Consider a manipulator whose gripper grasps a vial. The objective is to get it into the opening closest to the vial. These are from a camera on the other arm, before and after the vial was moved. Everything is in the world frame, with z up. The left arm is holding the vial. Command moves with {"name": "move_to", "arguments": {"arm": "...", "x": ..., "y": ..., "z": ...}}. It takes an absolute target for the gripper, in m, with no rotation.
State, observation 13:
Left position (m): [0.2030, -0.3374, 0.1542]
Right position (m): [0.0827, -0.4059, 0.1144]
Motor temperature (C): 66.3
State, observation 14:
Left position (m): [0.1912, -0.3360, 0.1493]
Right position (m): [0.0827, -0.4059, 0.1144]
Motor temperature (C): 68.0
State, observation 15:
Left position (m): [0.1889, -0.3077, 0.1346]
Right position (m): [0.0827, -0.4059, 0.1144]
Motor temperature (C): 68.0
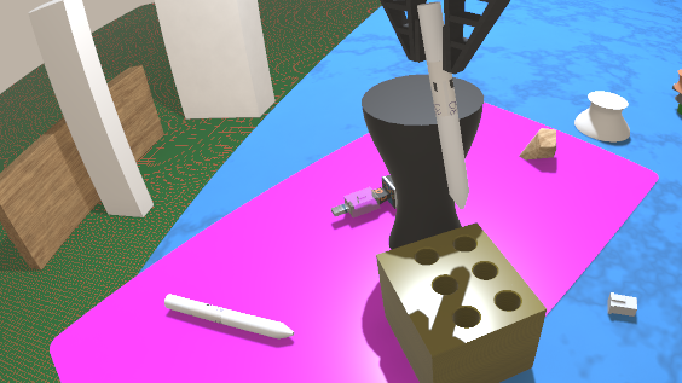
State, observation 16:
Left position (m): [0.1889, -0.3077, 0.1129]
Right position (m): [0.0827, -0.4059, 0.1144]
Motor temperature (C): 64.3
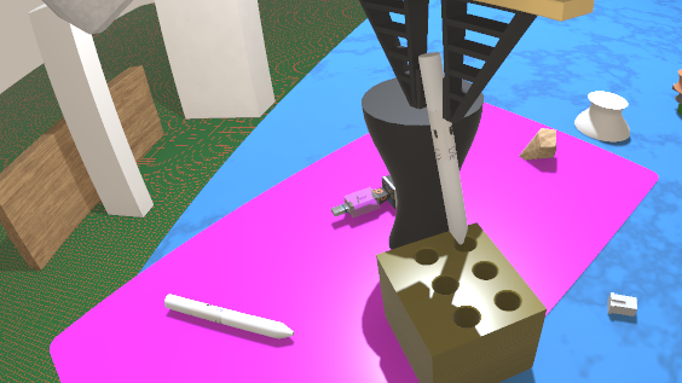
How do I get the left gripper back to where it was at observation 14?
{"name": "move_to", "arguments": {"arm": "left", "x": 0.1912, "y": -0.3360, "z": 0.1493}}
